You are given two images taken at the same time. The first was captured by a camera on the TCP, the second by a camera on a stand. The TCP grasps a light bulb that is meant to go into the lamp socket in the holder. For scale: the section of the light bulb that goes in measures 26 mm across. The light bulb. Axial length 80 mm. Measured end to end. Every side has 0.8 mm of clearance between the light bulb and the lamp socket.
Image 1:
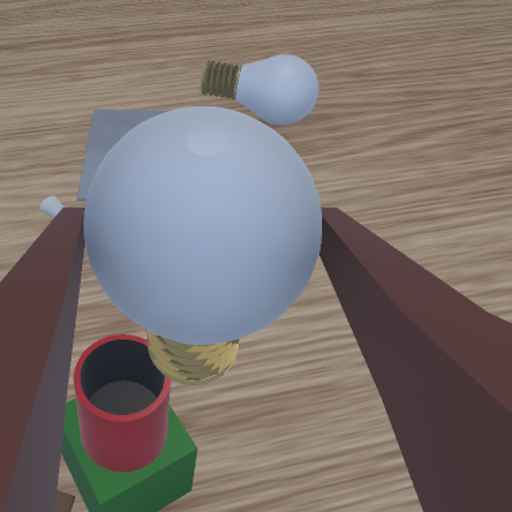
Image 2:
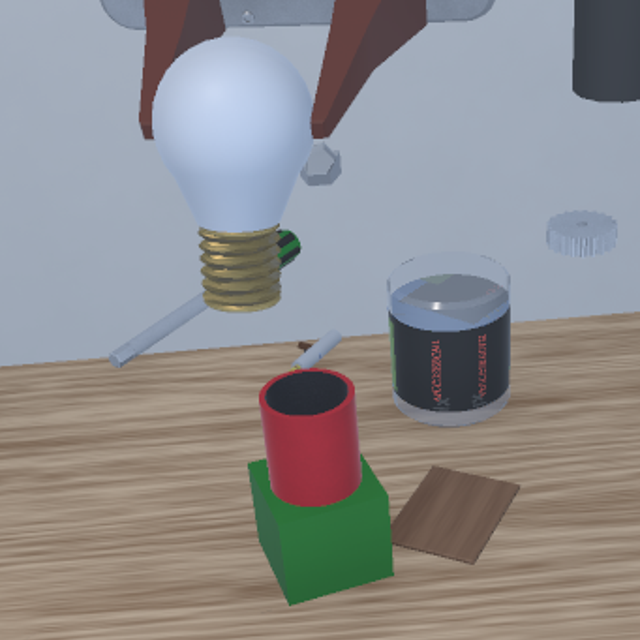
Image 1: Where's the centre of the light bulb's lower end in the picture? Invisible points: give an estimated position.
[191, 342]
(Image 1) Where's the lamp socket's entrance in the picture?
[122, 375]
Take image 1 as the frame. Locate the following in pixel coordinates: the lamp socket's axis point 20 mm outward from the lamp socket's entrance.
[121, 338]
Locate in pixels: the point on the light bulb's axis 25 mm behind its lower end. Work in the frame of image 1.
[194, 298]
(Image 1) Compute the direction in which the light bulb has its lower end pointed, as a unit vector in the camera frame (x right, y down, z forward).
[0.04, 0.65, 0.76]
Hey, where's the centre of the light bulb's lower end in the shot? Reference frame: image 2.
[242, 300]
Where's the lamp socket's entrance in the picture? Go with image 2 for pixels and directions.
[306, 393]
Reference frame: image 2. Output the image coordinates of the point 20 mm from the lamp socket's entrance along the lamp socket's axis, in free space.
[300, 339]
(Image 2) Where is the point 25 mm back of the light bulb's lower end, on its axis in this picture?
[238, 224]
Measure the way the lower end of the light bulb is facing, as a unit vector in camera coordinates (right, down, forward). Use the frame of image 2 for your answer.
[0.00, 0.90, 0.44]
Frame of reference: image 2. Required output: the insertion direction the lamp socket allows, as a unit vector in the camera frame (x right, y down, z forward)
[0.07, 0.82, 0.57]
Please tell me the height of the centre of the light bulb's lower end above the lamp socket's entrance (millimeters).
29
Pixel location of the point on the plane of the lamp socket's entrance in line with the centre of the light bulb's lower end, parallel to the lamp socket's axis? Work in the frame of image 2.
[253, 378]
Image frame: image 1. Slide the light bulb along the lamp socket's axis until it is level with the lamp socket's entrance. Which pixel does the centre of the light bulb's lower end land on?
[185, 397]
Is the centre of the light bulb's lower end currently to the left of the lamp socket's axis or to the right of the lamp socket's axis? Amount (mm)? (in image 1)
20 mm right
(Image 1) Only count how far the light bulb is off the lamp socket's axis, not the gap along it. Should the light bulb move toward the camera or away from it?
away
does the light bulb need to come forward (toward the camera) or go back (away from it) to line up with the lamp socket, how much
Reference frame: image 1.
back, 7 mm
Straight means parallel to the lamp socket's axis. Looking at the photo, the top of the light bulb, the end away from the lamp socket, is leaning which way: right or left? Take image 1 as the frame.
left
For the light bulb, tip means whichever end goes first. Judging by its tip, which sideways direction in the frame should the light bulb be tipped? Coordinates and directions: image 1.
Left
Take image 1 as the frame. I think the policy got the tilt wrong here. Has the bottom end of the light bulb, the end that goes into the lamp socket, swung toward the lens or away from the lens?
away
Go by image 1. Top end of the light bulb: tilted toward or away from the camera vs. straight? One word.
toward
